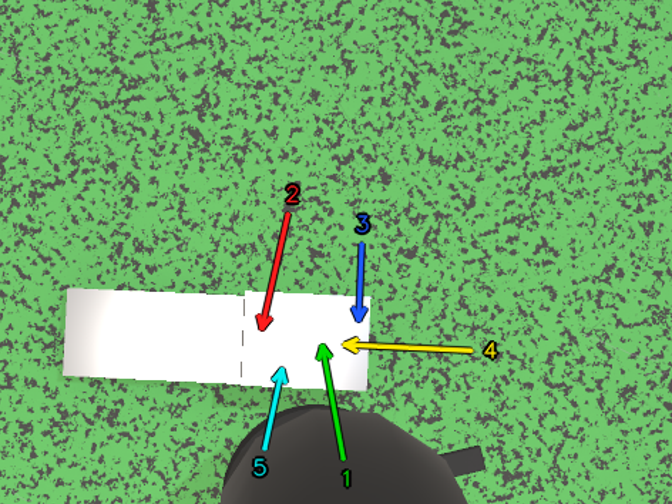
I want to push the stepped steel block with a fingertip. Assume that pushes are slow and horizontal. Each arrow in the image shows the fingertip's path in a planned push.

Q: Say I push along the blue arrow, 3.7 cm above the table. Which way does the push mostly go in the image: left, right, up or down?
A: down

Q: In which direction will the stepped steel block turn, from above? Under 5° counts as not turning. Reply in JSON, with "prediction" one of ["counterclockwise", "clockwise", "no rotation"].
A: {"prediction": "clockwise"}
